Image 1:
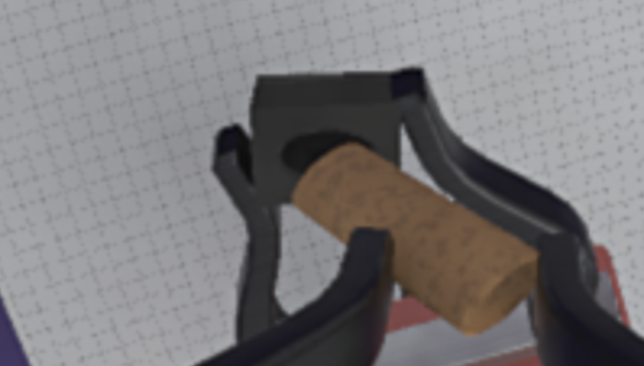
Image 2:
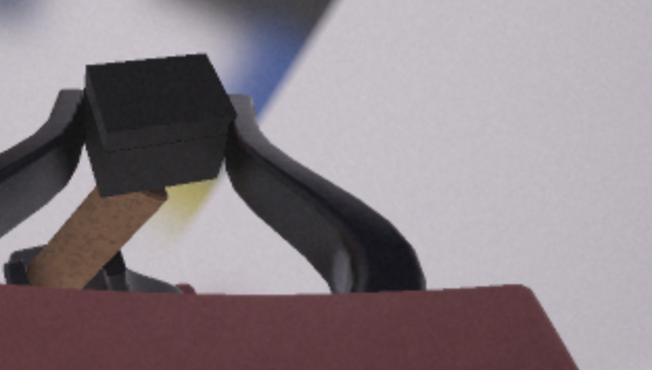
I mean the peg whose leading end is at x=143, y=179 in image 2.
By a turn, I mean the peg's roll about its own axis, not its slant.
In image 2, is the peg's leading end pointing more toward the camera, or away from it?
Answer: toward
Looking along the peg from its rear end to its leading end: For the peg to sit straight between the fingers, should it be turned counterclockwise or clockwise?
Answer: clockwise
